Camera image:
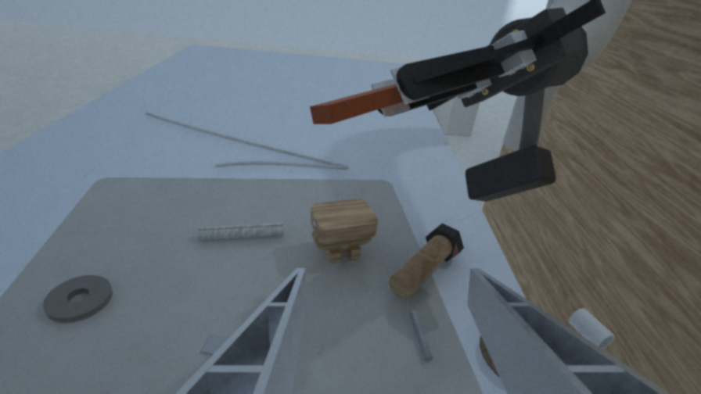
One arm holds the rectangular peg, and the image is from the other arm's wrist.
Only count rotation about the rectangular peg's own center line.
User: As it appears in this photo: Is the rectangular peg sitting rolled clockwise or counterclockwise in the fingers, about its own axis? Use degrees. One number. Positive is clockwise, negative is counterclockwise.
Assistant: +22
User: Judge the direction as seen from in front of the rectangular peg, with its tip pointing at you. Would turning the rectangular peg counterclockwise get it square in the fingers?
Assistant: yes
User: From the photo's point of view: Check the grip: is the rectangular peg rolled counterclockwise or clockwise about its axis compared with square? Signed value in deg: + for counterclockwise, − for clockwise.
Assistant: -22
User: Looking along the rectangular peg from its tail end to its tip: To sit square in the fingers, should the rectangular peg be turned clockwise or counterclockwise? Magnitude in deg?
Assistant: clockwise, 22°
